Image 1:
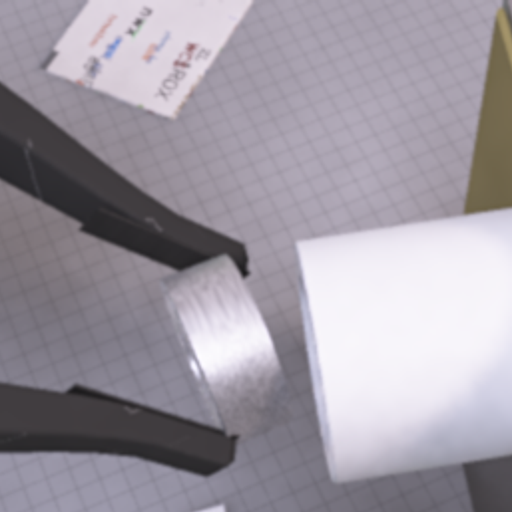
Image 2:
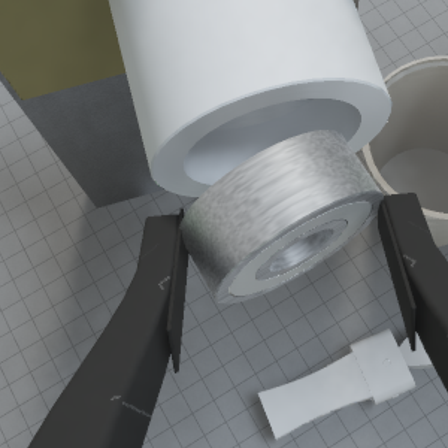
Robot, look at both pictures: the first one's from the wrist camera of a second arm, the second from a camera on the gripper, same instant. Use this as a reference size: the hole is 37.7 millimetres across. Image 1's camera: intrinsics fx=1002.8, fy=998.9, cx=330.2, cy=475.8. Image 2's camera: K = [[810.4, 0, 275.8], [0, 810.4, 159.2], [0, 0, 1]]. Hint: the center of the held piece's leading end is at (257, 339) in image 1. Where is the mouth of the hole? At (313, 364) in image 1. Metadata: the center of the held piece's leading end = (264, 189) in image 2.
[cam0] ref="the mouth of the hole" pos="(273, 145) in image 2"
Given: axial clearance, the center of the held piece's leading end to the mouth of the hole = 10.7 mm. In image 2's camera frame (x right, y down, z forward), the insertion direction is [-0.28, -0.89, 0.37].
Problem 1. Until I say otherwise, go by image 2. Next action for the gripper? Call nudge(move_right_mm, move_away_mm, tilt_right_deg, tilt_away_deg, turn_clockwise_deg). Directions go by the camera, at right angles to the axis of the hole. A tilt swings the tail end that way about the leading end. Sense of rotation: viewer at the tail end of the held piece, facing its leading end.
nudge(4.3, 6.0, -14, -1, 0)
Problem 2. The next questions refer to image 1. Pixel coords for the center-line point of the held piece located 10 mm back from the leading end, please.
(212, 357)
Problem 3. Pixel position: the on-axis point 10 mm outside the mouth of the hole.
(266, 372)
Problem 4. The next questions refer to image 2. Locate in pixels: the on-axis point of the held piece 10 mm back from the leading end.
(290, 232)
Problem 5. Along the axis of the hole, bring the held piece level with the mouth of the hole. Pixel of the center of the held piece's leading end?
(249, 140)
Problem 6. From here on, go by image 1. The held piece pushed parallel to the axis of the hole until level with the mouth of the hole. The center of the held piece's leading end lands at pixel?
(309, 331)
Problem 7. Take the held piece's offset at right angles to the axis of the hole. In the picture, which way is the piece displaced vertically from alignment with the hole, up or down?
Up
